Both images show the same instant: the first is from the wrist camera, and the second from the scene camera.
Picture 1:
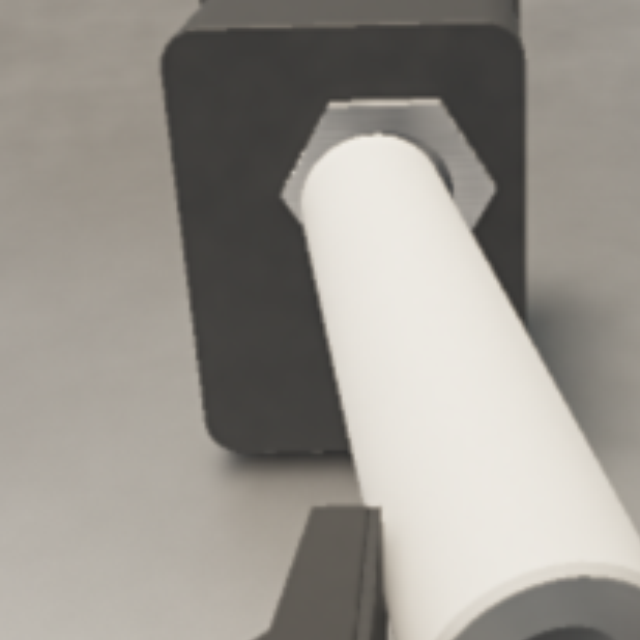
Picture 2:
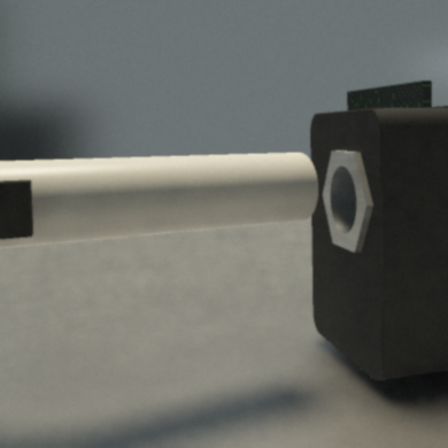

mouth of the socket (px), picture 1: (388, 193)
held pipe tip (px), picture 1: (372, 202)
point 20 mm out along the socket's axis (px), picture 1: (383, 233)
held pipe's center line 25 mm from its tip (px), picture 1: (393, 257)
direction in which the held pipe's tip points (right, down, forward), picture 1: [-0.24, -0.32, 0.92]
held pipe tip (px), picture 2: (299, 186)
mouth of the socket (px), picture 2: (342, 199)
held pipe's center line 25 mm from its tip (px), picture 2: (244, 190)
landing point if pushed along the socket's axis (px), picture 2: (340, 184)
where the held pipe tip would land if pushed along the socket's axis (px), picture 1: (378, 167)
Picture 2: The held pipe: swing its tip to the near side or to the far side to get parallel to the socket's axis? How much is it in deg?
near side, 12.2°
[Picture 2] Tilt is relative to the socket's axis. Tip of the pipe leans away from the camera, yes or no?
Yes
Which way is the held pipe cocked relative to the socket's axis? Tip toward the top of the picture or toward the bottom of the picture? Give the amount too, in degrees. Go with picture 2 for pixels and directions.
up, 0.9°
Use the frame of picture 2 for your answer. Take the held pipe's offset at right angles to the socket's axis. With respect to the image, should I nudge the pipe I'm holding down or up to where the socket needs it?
down
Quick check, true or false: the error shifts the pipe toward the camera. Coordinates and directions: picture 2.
False
